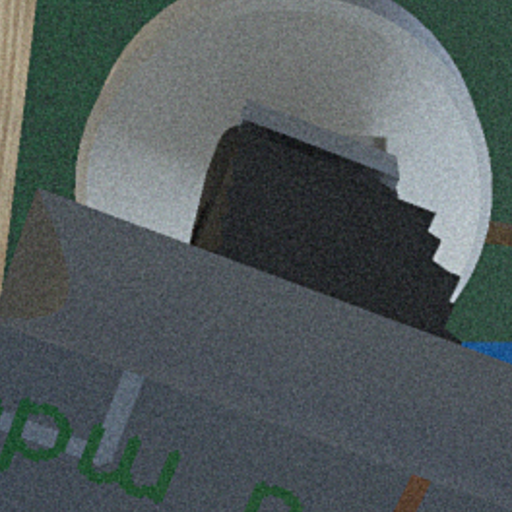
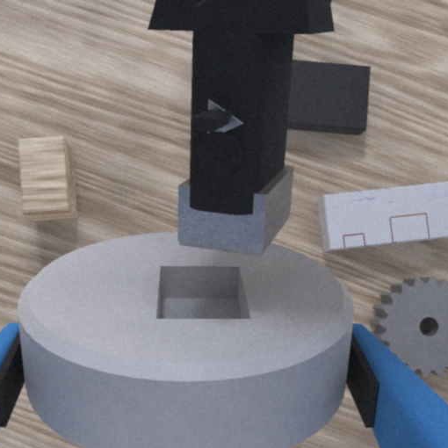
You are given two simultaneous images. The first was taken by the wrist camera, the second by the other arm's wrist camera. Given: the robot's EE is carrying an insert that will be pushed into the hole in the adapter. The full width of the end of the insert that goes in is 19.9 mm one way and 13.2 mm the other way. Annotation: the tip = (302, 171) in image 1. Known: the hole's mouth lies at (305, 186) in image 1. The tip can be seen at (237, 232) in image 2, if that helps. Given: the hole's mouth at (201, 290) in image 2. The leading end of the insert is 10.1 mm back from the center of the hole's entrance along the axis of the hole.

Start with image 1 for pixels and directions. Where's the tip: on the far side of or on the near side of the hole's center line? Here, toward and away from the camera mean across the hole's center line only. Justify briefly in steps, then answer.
Image 1: tip at (302, 171), hole at (305, 186)
Image 2: tip at (237, 232), hole at (201, 290)
Let g be the gap along the axis, d the offset away from image 1's camera, and s the offset to the right in image 1
s ≈ -0.4 mm
In image 1 it looks -1.8 mm out along the axis: 0.35 g + 0.94 d = -1.8
In image 2 it looks 9.5 mm out along the axis: 0.91 g - 0.02 d - 0.41 s = 9.5
Solving: g = 10.1 mm, d = -5.7 mm
So: near side
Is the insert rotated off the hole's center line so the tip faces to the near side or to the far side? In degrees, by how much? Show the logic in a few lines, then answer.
Tip at (302, 171)
50 mm back along its center line: (293, 346)
If it were straight, that would be at (300, 353)
The difference has a component of 6.9 px to the near side
At about 9.63 px/mm, that's 6.9 / 9.63 = 0.7 mm
Its back end leans asin(0.7 / 50) = 1° that way, so its tip points to the far side
So: far side, 1°
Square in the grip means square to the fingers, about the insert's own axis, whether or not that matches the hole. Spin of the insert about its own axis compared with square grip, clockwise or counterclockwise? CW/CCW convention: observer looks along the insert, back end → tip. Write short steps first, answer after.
Across its tip, its midline runs from (232, 145) to (372, 198)
Square in the fingers, that would run from (227, 169) to (378, 173)
So it's rolled about 20° clockwise
So: clockwise
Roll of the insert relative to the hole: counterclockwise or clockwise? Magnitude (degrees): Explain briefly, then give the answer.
Across its tip, its midline runs from (232, 145) to (372, 198)
Matched to the hole, that would run from (227, 169) to (378, 173)
So it's rolled about 20° clockwise
So: clockwise, 20°
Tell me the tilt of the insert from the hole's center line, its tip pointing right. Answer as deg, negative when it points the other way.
1
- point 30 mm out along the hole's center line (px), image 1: (305, 277)
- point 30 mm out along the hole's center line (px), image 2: (204, 107)
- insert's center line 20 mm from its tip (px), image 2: (243, 106)
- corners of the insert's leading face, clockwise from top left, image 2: (180, 245), (217, 212), (287, 220), (260, 256)
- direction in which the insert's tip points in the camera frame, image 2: [-0.02, 0.93, 0.36]
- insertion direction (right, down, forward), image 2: [0.00, 0.93, 0.37]
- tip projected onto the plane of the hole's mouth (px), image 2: (235, 289)
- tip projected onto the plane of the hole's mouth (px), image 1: (303, 145)
